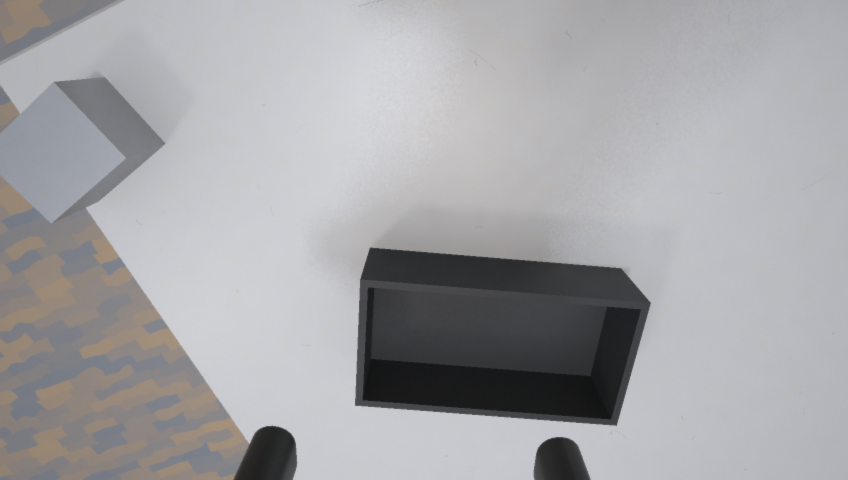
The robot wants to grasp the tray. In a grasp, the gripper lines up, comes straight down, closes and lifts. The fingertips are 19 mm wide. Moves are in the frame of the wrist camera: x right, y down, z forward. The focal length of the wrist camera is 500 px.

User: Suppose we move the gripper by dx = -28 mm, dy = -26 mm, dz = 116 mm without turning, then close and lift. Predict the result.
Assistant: It's held firmly, and lifts cleanly.

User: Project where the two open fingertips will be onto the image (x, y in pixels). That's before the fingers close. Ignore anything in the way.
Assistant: [299, 307] and [430, 312]

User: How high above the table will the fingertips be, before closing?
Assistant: 36 mm

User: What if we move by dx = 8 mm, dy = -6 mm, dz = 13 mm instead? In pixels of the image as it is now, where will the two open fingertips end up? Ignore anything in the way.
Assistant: [333, 413] and [549, 421]

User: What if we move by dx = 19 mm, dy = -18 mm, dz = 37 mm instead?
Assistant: [376, 357] and [565, 364]

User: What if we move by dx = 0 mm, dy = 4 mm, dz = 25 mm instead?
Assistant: [316, 432] and [517, 440]

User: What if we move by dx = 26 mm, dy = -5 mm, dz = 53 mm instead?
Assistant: [396, 382] and [569, 388]

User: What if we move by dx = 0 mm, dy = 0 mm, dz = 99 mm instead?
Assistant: [348, 365] and [489, 370]

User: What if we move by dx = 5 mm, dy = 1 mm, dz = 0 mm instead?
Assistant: [314, 453] and [550, 463]

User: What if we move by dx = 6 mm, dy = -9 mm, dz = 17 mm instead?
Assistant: [328, 401] and [540, 410]
